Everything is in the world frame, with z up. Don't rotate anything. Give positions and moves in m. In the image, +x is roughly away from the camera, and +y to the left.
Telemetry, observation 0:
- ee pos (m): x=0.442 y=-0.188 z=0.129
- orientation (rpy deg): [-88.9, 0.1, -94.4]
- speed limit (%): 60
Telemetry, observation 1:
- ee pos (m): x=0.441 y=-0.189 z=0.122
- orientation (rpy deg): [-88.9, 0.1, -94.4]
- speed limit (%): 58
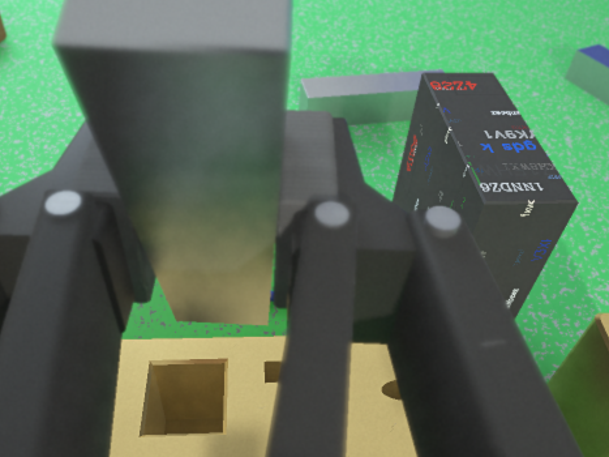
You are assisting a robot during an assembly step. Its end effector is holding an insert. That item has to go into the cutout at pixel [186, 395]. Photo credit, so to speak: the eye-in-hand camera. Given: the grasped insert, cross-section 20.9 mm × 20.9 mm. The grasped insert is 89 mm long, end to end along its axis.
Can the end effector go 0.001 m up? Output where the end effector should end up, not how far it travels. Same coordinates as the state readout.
x=0.441 y=-0.189 z=0.123

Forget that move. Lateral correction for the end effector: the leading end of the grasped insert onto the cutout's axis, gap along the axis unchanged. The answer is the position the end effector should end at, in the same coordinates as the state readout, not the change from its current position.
x=0.437 y=-0.176 z=0.122
